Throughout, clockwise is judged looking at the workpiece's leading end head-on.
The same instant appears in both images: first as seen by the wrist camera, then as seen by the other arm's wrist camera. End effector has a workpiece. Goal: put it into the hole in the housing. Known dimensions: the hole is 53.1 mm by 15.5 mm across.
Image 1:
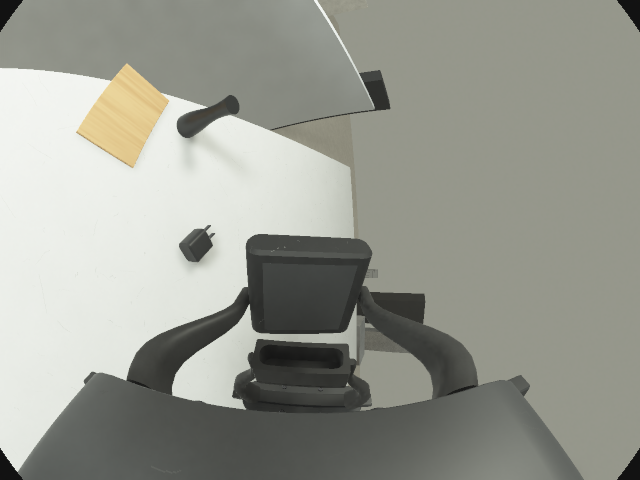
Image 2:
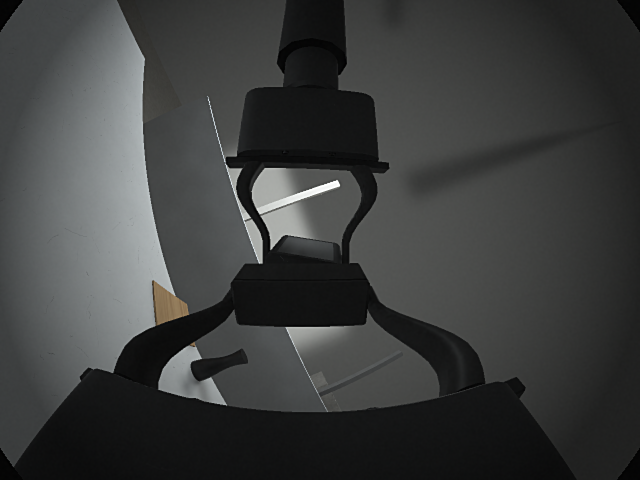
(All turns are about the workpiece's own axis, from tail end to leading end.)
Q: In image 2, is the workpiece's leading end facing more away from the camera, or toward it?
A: toward
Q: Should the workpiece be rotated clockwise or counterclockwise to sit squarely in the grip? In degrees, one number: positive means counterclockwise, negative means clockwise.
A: 6
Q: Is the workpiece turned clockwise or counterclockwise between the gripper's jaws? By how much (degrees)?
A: 6° clockwise
